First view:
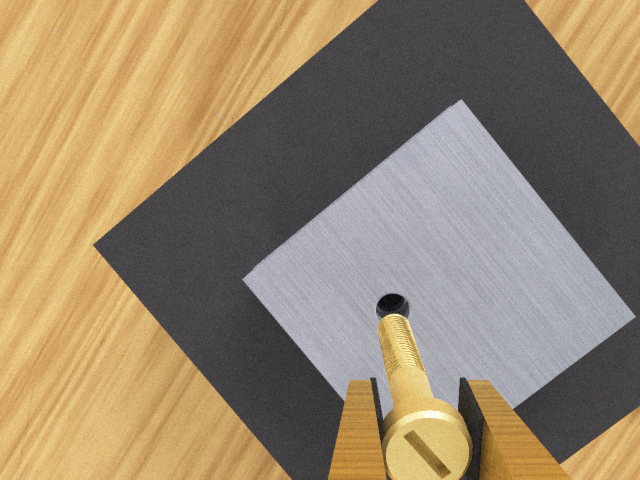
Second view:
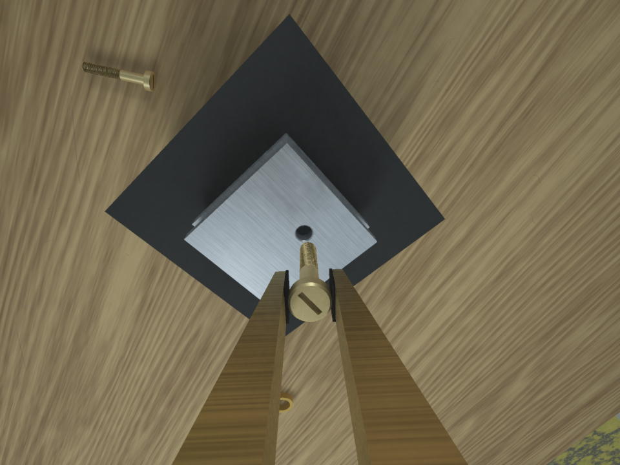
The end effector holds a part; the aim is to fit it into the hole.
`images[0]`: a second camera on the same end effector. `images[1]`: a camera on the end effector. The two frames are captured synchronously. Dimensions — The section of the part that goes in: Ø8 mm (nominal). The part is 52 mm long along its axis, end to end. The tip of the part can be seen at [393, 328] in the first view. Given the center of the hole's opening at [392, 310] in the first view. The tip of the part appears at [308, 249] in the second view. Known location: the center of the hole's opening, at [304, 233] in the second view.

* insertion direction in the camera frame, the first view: [0.05, -0.11, 0.99]
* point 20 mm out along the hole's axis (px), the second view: [306, 252]
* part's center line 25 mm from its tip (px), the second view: [308, 270]
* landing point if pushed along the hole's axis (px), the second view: [305, 232]
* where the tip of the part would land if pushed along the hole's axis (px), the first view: [389, 312]

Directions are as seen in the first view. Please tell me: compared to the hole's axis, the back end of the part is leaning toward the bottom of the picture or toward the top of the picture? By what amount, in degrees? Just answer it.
9.2 degrees down

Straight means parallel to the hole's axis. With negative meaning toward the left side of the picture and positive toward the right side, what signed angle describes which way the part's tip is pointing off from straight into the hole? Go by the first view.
-2.9°

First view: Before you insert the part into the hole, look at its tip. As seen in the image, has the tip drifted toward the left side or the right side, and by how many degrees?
The left side, 2.9 degrees

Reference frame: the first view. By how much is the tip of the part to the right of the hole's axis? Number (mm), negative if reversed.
-1

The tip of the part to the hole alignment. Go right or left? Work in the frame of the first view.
right
